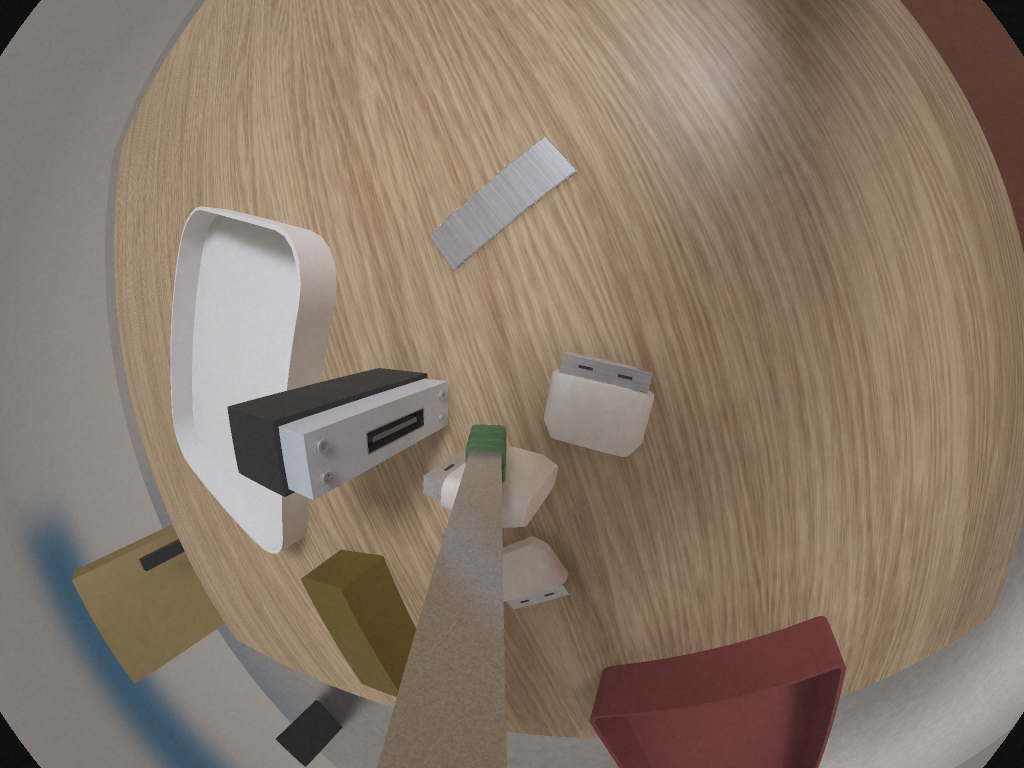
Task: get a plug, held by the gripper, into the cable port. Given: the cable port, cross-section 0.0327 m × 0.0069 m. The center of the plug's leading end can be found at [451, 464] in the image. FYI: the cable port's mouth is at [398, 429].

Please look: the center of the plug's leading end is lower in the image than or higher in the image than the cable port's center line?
Lower
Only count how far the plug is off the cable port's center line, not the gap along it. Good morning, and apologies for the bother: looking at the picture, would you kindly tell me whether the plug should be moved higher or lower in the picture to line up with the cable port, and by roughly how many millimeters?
Higher, by 8.0 mm
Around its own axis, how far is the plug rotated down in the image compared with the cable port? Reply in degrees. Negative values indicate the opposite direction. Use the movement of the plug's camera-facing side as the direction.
0
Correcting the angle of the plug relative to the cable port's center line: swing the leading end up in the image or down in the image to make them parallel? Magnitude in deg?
Down, 6°
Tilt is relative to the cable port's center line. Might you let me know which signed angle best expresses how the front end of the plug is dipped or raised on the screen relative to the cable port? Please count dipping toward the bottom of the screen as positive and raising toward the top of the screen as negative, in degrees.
-6°
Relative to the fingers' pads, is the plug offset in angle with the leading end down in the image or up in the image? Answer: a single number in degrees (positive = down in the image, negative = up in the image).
-5
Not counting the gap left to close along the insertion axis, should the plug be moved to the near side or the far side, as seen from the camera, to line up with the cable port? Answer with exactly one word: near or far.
near
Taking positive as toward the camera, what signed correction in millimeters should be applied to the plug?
+2.2 mm
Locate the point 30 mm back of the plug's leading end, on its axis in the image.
[538, 492]
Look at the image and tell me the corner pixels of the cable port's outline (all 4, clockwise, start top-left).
[366, 433], [423, 408], [423, 425], [368, 453]
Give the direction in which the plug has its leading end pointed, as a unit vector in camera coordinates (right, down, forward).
[-0.92, -0.20, 0.34]
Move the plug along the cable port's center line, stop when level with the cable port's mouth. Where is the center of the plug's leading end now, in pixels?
[397, 452]
